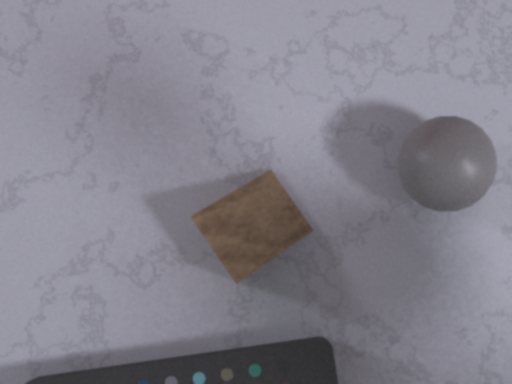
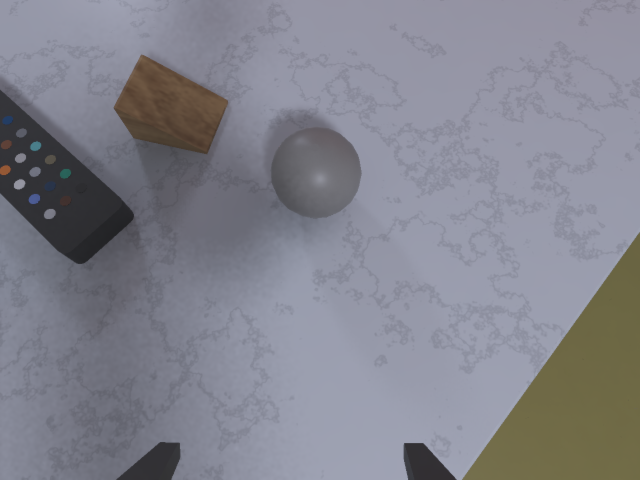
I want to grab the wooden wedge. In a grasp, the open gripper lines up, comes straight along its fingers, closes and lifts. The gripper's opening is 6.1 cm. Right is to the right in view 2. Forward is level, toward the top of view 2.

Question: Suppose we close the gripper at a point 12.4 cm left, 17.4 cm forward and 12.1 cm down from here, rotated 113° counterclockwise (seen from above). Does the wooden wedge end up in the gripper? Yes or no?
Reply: No
